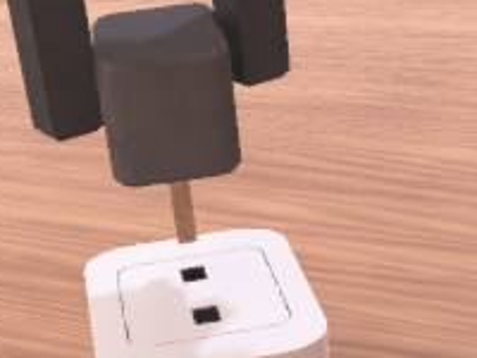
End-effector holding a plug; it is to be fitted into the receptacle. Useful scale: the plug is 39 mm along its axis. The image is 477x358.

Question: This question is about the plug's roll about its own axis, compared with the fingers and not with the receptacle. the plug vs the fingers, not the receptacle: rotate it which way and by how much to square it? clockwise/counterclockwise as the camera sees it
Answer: counterclockwise, 26°
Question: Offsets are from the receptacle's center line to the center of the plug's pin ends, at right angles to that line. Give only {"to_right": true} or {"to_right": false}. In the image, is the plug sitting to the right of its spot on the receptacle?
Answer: {"to_right": false}
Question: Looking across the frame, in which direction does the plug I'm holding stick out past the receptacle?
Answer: To the left.
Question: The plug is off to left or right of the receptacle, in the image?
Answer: Left
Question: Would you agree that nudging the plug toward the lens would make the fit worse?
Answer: No
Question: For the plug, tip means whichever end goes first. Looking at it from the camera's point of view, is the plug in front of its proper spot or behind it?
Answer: behind
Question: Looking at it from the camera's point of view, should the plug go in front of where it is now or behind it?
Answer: front
